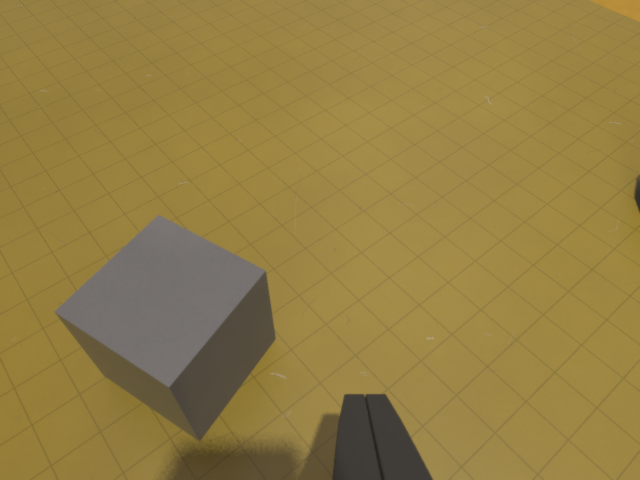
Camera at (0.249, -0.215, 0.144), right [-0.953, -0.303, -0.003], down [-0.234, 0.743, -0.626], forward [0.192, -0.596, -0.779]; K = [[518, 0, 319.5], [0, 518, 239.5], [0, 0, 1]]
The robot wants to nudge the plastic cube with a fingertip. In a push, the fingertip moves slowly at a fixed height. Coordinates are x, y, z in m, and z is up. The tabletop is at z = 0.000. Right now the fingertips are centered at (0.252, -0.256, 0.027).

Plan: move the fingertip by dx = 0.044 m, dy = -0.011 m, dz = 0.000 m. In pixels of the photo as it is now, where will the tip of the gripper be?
(207, 333)

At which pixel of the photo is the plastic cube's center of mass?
(178, 327)

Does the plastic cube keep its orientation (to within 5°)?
Yes.
